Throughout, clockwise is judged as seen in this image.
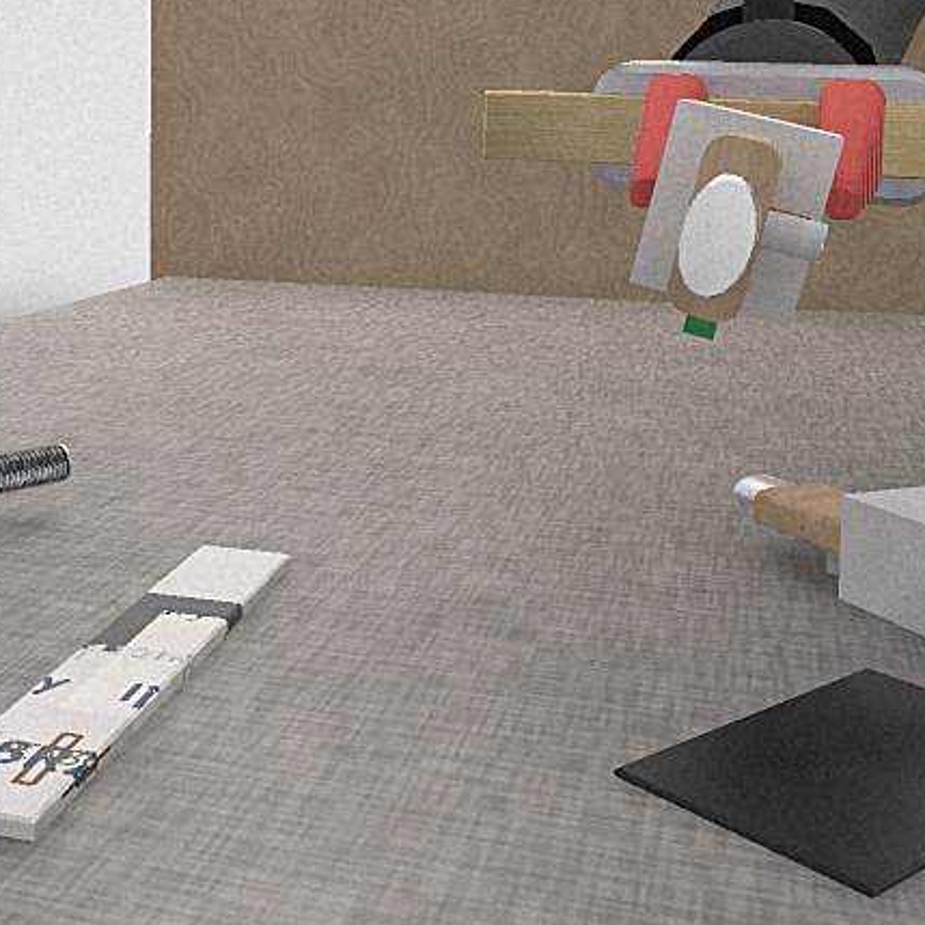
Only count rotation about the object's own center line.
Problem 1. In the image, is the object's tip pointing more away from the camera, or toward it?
Toward

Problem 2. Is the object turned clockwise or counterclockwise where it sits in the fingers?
Clockwise
